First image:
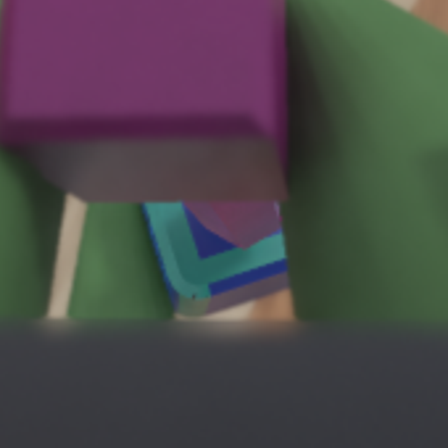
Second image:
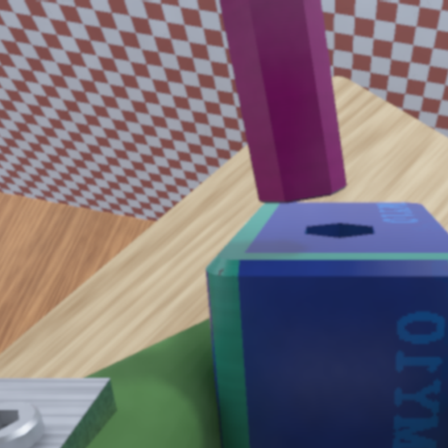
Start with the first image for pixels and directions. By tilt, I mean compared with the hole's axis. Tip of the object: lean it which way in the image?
Left

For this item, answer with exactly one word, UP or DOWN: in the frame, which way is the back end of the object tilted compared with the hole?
DOWN

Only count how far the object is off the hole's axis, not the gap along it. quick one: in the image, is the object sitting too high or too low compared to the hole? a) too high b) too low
b

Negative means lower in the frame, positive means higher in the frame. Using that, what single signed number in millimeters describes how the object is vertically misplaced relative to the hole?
-9.5 mm

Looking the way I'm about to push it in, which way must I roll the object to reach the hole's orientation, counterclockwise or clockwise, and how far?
Counterclockwise, 19°.

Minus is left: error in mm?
-0.8 mm
